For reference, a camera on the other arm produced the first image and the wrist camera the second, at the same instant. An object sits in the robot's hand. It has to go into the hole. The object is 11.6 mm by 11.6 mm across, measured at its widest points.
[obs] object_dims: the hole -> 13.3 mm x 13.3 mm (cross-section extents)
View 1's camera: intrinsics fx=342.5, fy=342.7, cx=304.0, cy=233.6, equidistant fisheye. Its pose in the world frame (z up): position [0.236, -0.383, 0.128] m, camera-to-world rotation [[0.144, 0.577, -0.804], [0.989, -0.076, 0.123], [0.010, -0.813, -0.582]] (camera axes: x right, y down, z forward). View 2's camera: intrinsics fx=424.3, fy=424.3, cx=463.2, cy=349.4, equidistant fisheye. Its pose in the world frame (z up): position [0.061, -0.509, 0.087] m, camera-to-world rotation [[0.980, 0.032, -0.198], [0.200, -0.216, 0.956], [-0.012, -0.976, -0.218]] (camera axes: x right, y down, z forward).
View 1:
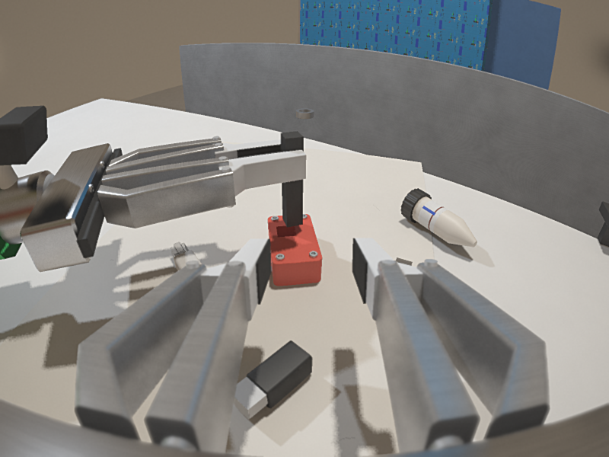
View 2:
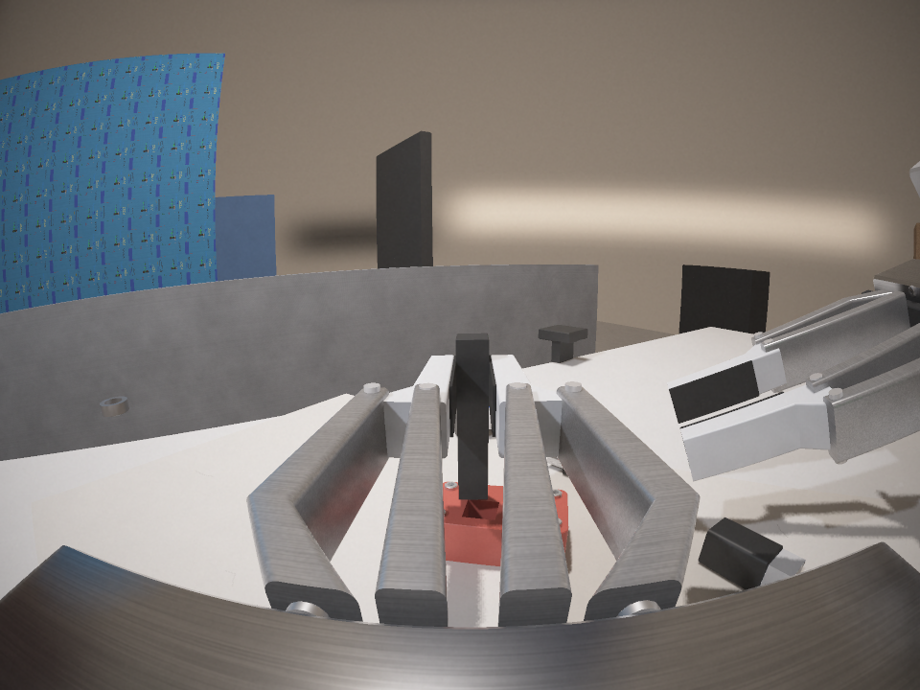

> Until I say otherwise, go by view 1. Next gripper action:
Twist the object 11 degrees clockwise, as seen from its rear end. Move the object 4.7 mm left and 4.7 mm closer to the camera. Then guide it straight in.
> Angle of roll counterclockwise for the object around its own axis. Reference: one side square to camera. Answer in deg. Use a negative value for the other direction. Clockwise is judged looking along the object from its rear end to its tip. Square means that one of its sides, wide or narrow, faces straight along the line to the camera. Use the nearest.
17
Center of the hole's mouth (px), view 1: (286, 231)
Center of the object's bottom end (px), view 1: (292, 221)
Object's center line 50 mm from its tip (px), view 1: (291, 156)
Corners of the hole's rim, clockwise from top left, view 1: (276, 226), (294, 225), (296, 235), (277, 237)
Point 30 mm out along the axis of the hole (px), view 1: (285, 194)
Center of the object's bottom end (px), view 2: (473, 492)
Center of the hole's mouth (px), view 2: (481, 509)
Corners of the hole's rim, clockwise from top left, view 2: (468, 499), (499, 502), (495, 520), (461, 516)
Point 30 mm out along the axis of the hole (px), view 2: (481, 443)
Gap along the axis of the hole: 4.6 mm
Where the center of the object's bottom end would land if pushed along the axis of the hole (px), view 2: (473, 501)
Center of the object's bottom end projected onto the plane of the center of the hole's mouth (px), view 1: (292, 227)
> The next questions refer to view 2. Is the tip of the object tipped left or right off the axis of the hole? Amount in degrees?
0 degrees
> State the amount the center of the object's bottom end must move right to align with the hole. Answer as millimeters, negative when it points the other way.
3.2
